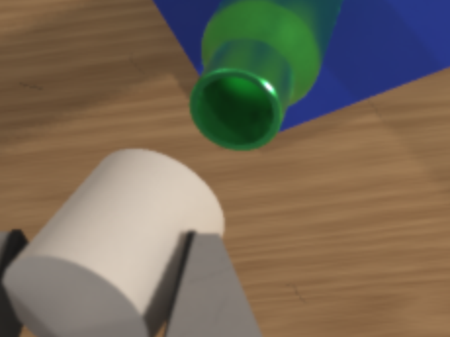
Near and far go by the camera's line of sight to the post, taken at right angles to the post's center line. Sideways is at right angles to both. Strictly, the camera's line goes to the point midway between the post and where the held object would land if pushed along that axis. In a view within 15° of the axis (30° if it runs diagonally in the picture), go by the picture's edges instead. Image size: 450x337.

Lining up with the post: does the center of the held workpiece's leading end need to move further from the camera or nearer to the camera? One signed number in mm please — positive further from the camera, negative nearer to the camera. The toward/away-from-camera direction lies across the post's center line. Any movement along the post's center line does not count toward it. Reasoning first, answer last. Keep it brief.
Leading end at (160,203), post at (235,111)
Gap along the axis ≈ 32.5 mm
Pushed straight on, it lands at (215,95)
Its miss has a component of 6.1 px nearer to the camera
Scale that way ≈ 5.35 px/mm
Offset = 6.1 / 5.35 = 1.1 mm
=> 1.1

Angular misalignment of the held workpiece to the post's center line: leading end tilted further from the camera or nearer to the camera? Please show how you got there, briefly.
Leading end at (160,203)
20 mm back along its center line: (80,307)
If it were straight, that would be at (114,294)
The difference has a component of 29.4 px further from the camera
At about 6.41 px/mm, that's 29.4 / 6.41 = 4.6 mm
Its rear end leans asin(4.6 / 20) = 13° that way, so its leading end points nearer to the camera
=> nearer

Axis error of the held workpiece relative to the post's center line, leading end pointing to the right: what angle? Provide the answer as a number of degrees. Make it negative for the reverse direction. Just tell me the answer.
8

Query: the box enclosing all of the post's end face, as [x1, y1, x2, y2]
[189, 69, 281, 151]

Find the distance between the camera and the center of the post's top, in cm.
17.2 cm
